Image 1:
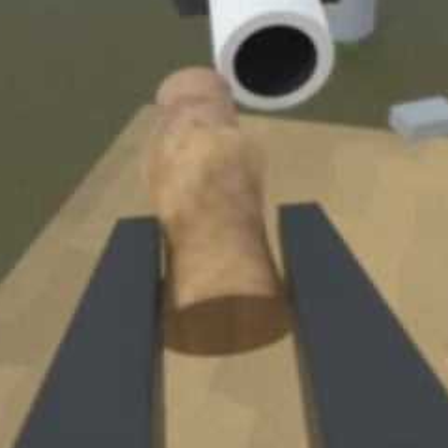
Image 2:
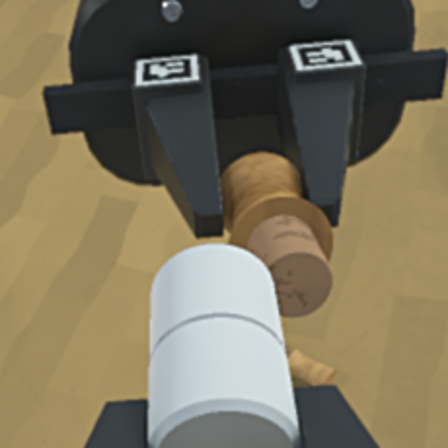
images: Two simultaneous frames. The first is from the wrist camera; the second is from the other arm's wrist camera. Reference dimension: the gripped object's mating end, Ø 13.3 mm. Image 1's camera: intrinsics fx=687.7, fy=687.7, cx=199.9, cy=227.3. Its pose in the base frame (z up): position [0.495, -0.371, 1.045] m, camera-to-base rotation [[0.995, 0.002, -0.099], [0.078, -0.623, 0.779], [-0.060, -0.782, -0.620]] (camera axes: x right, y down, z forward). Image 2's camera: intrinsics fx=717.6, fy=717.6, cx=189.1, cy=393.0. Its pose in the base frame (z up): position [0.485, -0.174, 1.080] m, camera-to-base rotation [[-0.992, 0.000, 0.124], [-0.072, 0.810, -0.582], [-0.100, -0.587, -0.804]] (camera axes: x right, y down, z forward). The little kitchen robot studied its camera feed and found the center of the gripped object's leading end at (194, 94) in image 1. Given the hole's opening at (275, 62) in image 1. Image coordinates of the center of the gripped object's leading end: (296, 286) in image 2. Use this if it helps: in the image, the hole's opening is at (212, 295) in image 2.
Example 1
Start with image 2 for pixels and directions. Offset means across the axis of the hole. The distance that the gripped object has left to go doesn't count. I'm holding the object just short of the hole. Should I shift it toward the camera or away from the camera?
I should shift it toward the camera.
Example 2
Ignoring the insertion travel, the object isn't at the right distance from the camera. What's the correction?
Bring it closer to the camera.
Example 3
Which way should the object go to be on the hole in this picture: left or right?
left
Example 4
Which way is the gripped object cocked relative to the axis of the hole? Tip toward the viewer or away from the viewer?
toward
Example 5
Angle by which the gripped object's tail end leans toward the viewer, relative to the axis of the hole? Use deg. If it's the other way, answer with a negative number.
-11
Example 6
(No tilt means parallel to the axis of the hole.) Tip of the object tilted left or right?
Right
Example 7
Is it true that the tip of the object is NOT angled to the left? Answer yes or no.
yes
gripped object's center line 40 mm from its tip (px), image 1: (223, 297)
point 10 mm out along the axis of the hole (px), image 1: (282, 96)
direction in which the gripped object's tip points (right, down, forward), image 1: [-0.11, -0.84, 0.54]
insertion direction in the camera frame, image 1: [-0.04, -0.73, 0.69]
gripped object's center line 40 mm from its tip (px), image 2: (262, 206)
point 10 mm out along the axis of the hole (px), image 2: (209, 260)
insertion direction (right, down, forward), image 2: [0.02, 0.71, -0.70]
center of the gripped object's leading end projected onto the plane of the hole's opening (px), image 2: (299, 299)
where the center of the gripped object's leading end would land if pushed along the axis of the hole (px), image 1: (193, 81)
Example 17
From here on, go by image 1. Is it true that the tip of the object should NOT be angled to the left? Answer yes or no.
yes
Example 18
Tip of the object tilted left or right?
Left
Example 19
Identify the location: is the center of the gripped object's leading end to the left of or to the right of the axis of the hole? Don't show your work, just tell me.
left
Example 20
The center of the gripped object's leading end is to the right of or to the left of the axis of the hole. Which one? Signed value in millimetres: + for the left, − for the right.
15
